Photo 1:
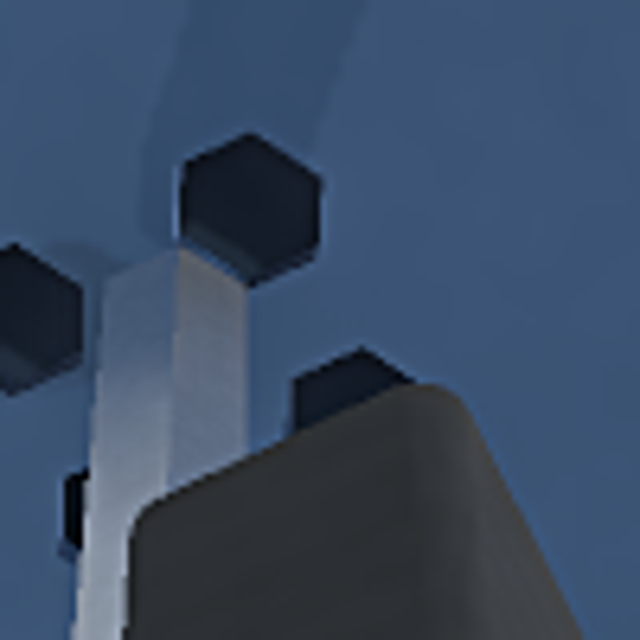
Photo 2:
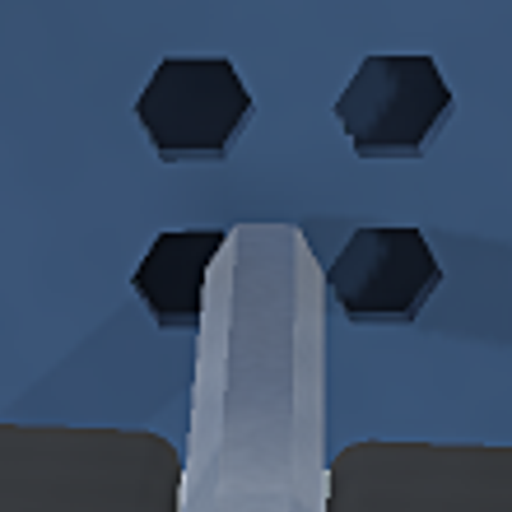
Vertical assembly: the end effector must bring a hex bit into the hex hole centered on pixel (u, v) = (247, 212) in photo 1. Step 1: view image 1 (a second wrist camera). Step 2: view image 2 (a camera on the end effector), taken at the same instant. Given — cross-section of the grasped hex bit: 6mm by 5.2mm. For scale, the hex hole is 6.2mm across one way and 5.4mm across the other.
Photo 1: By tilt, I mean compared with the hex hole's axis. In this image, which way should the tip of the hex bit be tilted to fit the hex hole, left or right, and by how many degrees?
Right, 7.1 degrees

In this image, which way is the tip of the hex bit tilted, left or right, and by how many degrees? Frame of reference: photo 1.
Left, 7.1 degrees

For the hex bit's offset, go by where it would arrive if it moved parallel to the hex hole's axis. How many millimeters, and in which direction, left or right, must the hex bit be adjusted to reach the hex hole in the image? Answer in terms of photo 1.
1.1 mm, right

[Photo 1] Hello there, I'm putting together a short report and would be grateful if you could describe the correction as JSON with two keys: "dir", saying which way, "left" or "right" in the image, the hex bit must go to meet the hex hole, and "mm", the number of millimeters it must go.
{"dir": "right", "mm": 1.1}

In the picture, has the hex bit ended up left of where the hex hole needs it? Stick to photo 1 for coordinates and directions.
Yes

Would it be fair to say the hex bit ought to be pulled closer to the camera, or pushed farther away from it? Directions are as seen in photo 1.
pulled
